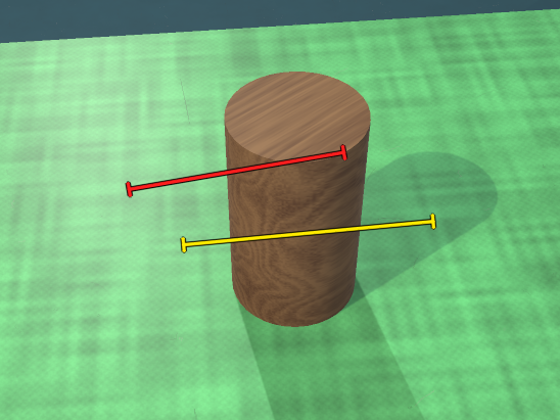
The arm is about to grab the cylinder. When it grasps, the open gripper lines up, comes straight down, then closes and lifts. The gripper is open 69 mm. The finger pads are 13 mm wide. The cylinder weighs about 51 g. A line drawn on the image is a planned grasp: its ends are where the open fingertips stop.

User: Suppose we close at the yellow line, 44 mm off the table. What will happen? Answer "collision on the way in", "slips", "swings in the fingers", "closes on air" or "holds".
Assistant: slips
